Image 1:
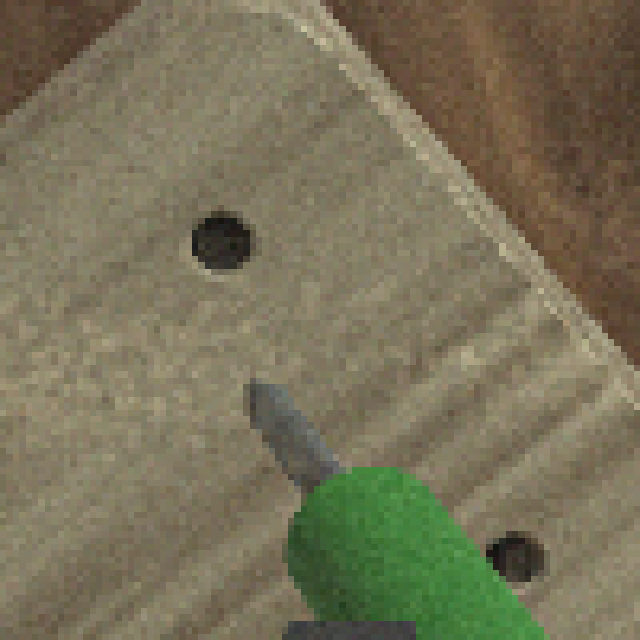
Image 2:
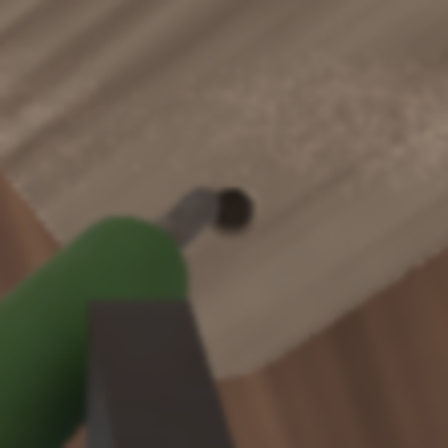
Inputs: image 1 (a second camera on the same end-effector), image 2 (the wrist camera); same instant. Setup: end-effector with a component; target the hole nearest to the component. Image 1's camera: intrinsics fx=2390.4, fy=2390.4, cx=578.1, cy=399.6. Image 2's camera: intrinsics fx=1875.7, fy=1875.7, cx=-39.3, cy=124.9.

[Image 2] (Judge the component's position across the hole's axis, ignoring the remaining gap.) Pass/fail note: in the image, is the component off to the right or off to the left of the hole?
Off to the left
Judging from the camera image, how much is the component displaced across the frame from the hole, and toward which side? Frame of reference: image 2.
1.5 mm toward the left
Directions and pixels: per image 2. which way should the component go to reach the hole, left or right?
right
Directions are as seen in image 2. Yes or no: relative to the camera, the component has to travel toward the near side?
No
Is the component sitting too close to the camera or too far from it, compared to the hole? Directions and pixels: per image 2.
Too close
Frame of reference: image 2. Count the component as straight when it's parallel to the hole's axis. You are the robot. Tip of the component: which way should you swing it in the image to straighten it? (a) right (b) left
b
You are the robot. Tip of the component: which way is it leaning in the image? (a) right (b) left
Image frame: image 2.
a
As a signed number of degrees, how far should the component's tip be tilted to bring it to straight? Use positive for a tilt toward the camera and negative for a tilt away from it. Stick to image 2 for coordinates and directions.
+3°
